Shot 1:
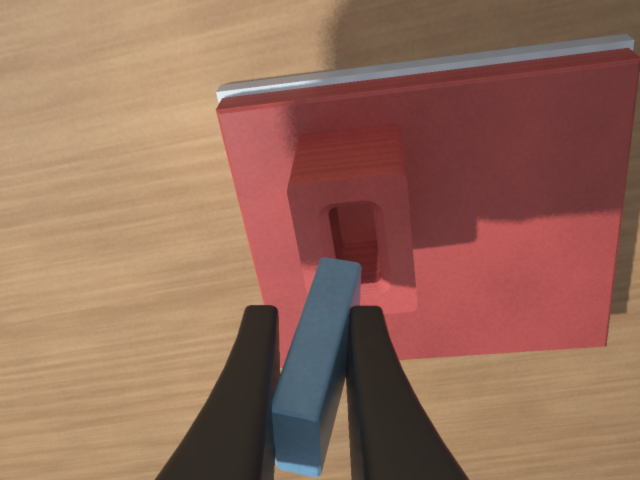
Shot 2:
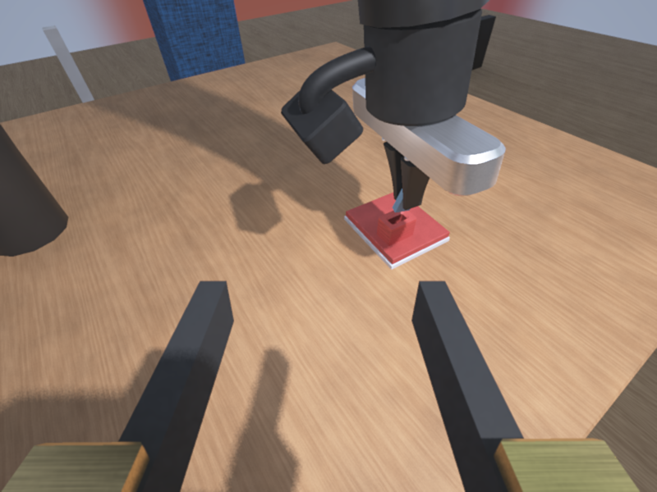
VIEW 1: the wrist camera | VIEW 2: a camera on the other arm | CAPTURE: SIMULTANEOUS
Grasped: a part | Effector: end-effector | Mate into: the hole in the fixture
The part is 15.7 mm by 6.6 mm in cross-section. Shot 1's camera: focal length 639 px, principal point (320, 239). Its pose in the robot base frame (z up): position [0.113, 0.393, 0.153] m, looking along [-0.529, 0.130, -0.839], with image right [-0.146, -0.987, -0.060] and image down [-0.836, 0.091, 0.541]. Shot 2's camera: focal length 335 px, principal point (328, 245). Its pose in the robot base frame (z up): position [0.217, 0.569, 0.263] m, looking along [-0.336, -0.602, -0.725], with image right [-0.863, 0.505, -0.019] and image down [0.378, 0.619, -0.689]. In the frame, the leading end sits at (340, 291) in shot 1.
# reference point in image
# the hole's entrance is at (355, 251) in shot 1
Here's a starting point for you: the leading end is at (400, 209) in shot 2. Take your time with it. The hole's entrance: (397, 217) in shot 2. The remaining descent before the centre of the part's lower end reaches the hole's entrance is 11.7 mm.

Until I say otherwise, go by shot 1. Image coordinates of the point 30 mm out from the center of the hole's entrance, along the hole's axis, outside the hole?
(352, 372)

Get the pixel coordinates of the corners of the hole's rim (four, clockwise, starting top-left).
(326, 213), (372, 208), (382, 287), (339, 291)

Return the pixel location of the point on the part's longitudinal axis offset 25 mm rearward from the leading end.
(301, 426)

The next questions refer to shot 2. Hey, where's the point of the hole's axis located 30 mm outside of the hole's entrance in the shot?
(402, 191)

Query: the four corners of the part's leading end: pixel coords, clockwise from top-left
(392, 207), (406, 205), (409, 210), (395, 212)

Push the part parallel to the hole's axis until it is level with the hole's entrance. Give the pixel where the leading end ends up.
(398, 219)

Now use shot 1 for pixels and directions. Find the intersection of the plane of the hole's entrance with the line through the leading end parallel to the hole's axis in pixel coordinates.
(343, 251)

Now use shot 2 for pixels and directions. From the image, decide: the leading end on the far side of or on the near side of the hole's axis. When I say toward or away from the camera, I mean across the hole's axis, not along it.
Near side

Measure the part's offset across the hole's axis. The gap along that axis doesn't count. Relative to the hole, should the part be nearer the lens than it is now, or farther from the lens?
Farther

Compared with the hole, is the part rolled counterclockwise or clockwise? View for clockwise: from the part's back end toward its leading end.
Clockwise

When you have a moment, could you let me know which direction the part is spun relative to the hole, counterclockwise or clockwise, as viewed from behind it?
Clockwise

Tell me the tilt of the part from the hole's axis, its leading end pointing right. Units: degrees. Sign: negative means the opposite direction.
-15

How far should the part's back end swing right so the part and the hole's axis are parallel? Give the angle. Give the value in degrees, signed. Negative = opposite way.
-15

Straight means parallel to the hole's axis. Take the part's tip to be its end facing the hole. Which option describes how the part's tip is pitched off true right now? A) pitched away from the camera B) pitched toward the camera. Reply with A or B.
A

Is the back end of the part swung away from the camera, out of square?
No
